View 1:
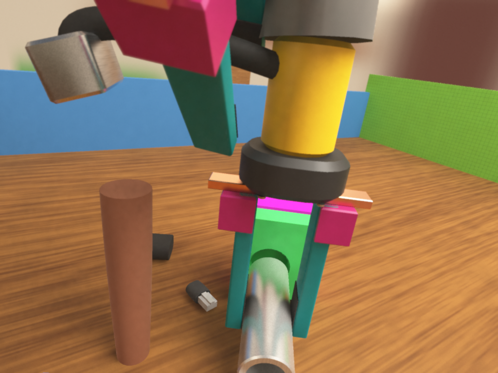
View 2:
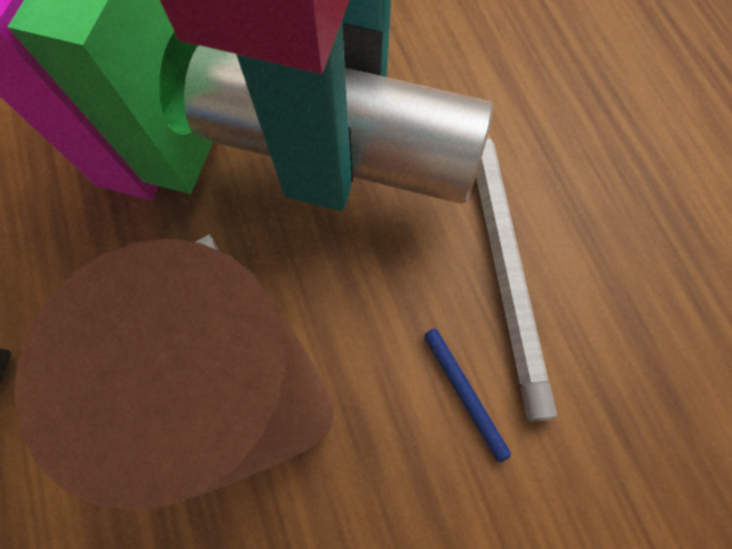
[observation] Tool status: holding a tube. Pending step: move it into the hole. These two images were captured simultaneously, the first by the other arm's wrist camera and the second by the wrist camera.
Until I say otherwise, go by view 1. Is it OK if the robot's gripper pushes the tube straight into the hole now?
No. Shift the tube 2.8 mm closer to the camera. Then guide it straight in.
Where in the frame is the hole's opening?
[268, 266]
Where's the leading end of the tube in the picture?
[268, 273]
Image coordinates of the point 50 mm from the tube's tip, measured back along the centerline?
[267, 315]
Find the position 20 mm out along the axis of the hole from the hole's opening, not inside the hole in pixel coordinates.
[268, 280]
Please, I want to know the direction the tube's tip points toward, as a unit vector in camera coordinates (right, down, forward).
[0.07, -0.38, 0.92]
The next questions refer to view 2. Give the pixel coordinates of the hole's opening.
[188, 80]
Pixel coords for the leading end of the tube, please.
[209, 90]
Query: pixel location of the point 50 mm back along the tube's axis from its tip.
[339, 121]
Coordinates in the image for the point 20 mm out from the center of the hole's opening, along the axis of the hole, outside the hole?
[240, 93]
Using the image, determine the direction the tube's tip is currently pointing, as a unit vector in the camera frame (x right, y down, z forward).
[-0.96, -0.26, 0.08]
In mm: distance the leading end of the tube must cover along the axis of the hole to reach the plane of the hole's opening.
6.9 mm
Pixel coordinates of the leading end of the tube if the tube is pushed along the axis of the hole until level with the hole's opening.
[191, 86]
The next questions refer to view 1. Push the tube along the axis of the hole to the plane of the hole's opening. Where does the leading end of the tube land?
[268, 269]
